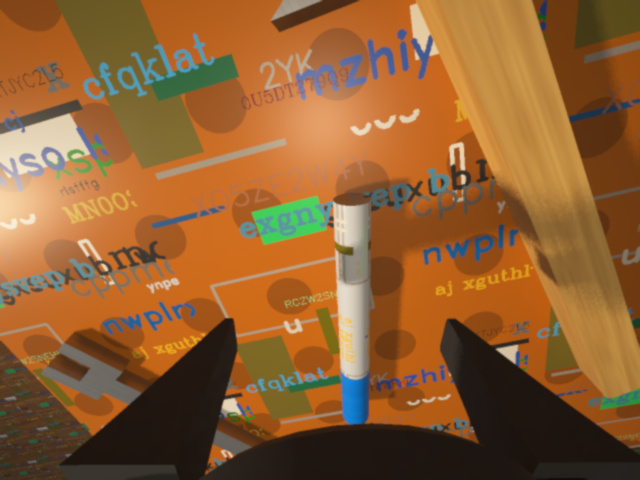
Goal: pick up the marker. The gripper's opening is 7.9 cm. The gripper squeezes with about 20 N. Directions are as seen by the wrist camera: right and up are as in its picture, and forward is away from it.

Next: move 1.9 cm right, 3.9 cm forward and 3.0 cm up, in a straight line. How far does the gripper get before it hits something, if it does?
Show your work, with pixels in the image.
Path of the gripper's tip: (339, 333) to (371, 251)
Height above the table: 4.3 cm to -0.5 cm
After 4.7 cm, a finger hits the table at (446, 270).
Answer: About 4.7 cm

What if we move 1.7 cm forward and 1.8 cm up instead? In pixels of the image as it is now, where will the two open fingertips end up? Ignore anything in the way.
(246, 280) and (427, 281)

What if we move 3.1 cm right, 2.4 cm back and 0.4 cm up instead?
(316, 344) and (573, 344)

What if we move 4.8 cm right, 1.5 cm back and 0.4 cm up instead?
(369, 336) and (604, 336)

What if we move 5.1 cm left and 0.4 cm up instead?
(100, 323) and (309, 324)

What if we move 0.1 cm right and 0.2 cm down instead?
(239, 337) and (446, 337)

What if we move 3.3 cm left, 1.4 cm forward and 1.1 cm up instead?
(166, 297) and (351, 297)
